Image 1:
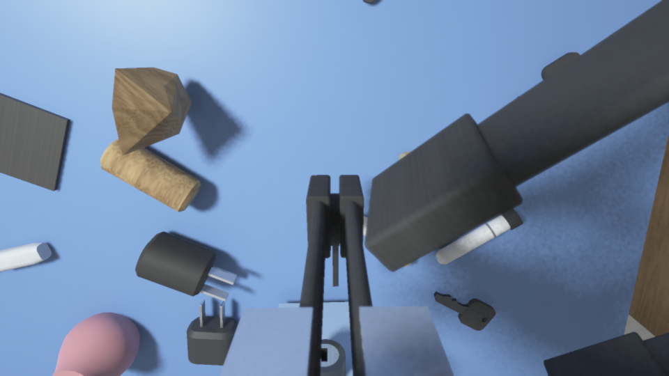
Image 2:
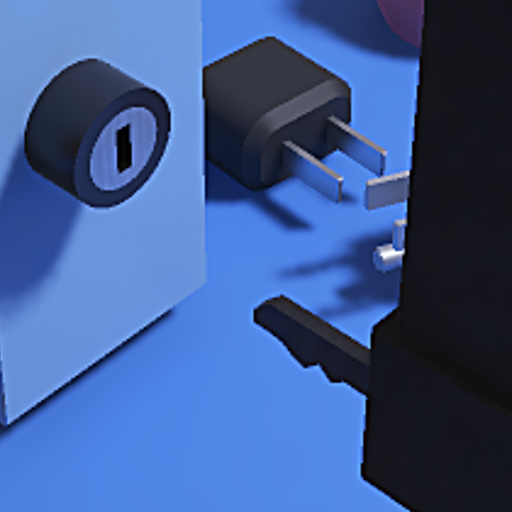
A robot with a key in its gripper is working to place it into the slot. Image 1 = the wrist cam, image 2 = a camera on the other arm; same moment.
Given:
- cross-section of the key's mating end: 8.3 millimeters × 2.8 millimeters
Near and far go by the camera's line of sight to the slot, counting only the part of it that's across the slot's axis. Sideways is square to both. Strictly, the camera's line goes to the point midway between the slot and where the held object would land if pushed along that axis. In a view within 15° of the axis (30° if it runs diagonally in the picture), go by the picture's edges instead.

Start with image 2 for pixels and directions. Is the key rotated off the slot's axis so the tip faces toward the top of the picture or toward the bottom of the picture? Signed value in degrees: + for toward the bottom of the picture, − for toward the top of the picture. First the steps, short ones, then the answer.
Tip at (259, 310)
10 mm back along its center line: (311, 343)
If it were straight, that would be at (311, 343)
The difference has a component of 0.0 px toward the bottom of the picture
At about 7.1 px/mm, that's 0.0 / 7.1 = 0.0 mm
Its tail end leans asin(0.0 / 10) = 0° that way
Final answer: 0
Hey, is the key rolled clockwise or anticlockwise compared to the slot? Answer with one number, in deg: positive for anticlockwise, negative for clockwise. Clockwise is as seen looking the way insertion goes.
-1
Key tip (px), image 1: (335, 285)
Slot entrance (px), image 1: (324, 354)
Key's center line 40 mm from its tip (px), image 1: (335, 208)
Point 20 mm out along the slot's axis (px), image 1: (323, 321)
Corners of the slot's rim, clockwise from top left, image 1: (321, 348), (327, 348), (327, 361), (321, 361)
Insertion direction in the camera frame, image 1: [0.01, 0.94, 0.33]
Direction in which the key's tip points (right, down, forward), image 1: [0.01, 0.94, 0.33]
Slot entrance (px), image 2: (123, 148)
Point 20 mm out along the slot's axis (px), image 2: (216, 204)
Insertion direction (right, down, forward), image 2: [-0.75, -0.38, 0.54]
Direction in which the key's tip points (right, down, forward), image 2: [-0.75, -0.38, 0.54]
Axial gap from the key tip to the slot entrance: 34.5 mm
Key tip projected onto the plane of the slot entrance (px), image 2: (97, 207)
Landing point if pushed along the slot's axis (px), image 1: (336, 342)
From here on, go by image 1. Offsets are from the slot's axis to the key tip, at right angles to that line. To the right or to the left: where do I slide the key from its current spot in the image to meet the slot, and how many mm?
To the left, 6.1 mm
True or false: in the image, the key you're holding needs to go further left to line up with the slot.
True
